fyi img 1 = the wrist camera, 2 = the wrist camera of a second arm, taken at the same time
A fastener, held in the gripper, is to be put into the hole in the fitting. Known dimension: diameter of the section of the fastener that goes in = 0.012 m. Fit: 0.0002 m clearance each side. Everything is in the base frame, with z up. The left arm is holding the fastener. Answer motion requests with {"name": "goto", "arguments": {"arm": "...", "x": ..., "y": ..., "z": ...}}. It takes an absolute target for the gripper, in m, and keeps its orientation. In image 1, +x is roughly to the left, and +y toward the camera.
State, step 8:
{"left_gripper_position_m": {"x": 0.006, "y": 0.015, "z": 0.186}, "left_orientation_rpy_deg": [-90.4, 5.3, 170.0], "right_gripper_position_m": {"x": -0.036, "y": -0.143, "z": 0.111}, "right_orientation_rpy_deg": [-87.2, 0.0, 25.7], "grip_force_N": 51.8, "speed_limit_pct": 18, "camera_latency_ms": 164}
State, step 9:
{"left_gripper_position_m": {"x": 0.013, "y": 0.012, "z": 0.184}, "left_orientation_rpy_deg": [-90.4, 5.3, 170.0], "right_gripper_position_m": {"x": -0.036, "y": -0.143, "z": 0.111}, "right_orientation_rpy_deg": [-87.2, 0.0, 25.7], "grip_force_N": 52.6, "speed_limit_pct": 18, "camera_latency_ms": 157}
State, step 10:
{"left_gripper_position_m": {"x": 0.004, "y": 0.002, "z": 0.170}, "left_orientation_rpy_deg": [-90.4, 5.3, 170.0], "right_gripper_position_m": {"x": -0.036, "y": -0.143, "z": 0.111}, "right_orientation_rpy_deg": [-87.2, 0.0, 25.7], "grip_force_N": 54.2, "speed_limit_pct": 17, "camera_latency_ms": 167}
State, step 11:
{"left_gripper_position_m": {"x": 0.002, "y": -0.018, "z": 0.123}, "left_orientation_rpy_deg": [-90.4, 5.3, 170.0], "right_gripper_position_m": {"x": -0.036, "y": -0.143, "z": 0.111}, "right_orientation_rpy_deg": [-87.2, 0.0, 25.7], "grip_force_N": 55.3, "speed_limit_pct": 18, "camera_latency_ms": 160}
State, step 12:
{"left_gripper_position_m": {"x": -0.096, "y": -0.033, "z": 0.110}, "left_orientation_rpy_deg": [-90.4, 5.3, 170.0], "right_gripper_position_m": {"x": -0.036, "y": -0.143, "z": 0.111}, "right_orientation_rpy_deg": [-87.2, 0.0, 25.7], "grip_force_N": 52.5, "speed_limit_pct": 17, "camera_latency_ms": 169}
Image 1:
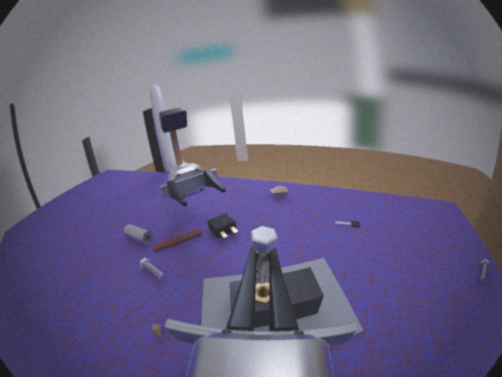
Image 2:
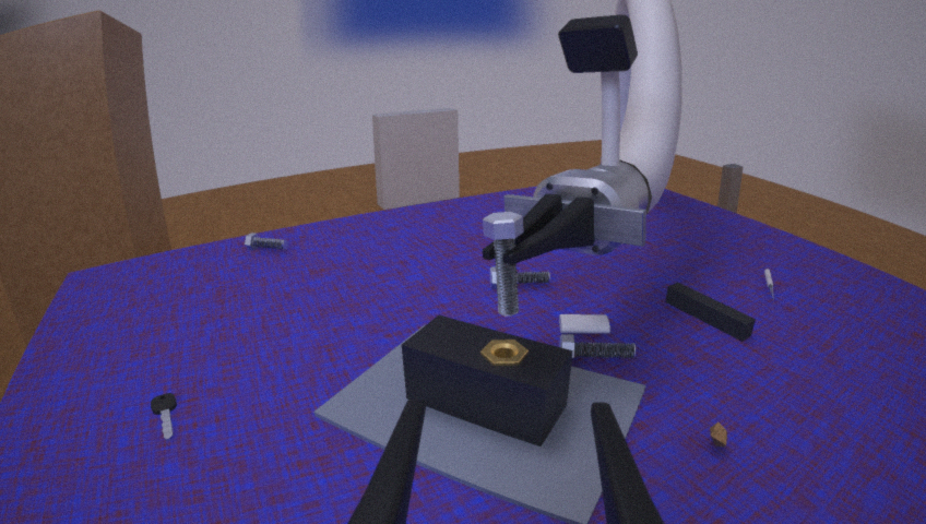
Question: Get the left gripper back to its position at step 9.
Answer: {"name": "goto", "arguments": {"arm": "left", "x": 0.013, "y": 0.012, "z": 0.184}}
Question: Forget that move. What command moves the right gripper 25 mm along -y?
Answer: {"name": "goto", "arguments": {"arm": "right", "x": -0.036, "y": -0.168, "z": 0.111}}
